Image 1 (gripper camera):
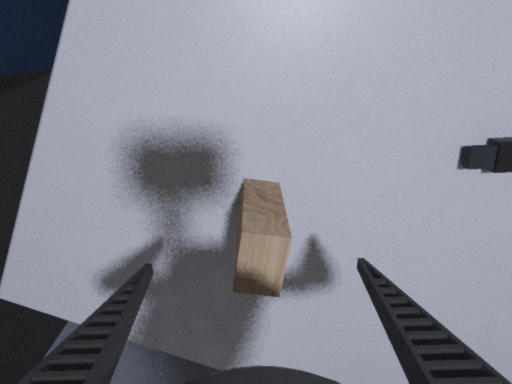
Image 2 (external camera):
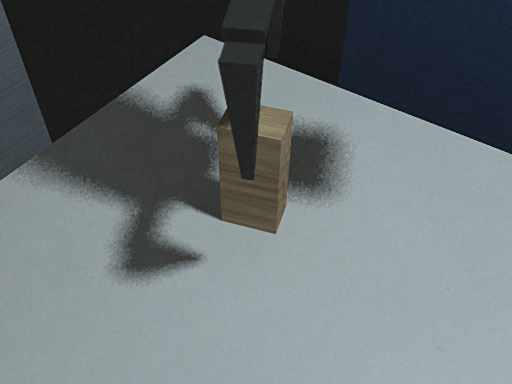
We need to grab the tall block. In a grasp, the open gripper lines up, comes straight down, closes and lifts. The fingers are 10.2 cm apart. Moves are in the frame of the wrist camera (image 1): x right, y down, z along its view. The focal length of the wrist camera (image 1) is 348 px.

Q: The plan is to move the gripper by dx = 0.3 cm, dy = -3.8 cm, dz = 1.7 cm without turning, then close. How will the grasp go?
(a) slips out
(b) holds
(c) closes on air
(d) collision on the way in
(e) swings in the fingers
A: c
